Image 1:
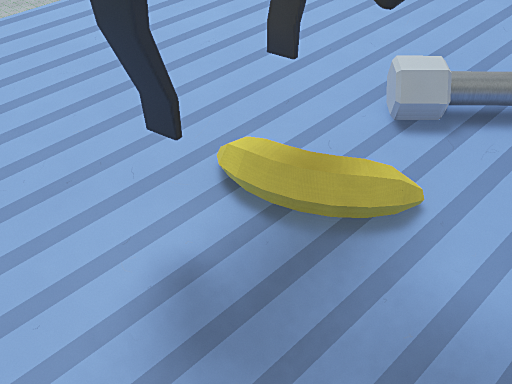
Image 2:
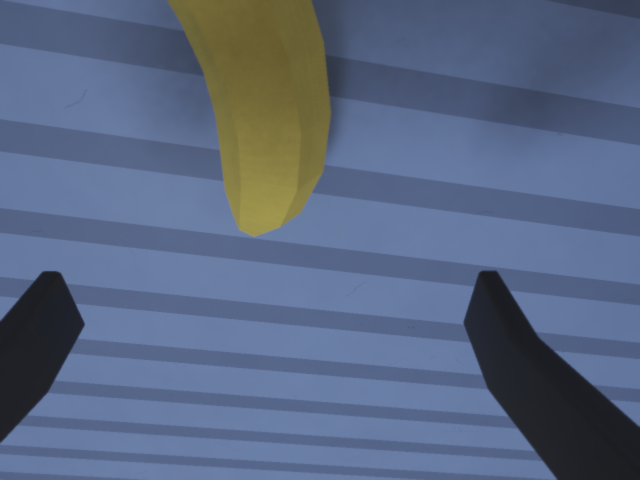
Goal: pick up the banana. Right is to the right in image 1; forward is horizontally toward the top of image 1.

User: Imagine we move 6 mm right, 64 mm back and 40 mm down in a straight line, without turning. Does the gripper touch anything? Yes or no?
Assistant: Yes
